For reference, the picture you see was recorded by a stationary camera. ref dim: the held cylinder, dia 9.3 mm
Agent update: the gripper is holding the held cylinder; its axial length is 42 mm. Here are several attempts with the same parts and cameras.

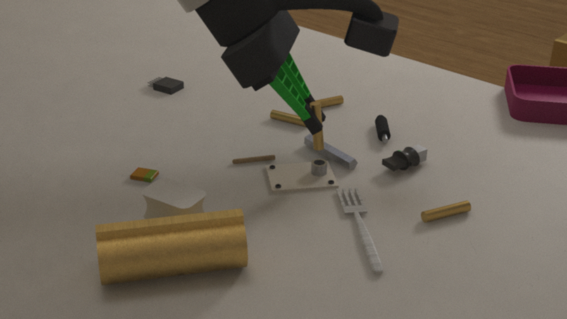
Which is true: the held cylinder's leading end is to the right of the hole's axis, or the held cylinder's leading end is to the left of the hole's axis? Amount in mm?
left, 0.7 mm
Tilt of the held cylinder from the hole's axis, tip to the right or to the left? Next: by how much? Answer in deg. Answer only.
right, 6.2°
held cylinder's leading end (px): (318, 148)
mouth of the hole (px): (319, 162)
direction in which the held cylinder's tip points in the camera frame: [0.10, 0.90, 0.43]

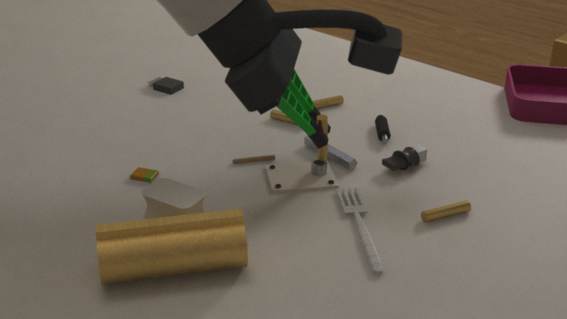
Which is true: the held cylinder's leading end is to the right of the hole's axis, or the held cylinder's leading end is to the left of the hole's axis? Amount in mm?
right, 3.1 mm
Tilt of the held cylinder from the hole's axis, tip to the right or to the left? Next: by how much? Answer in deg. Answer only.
right, 2.8°
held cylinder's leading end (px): (323, 157)
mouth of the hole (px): (319, 162)
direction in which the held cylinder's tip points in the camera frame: [0.05, 0.81, 0.58]

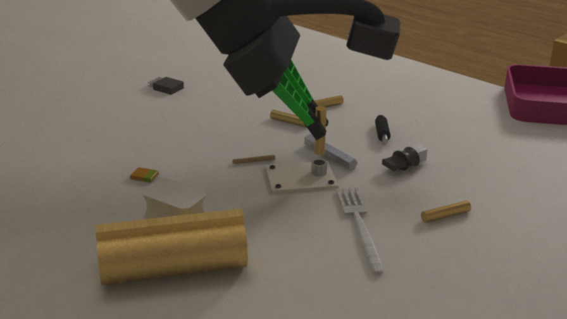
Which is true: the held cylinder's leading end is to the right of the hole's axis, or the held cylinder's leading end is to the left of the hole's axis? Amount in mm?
0.0 mm
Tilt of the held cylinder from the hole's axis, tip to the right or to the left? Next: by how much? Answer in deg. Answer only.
0.0°
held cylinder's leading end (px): (319, 152)
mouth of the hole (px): (319, 162)
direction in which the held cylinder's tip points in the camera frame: [-0.01, 0.88, 0.48]

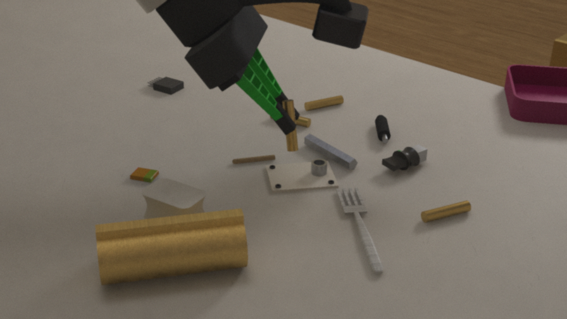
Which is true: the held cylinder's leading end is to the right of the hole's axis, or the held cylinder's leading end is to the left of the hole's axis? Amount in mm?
left, 22.8 mm
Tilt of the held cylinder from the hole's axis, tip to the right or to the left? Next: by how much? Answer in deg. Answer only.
right, 6.7°
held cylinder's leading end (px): (292, 150)
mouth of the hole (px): (319, 162)
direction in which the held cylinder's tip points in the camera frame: [0.10, 0.96, 0.26]
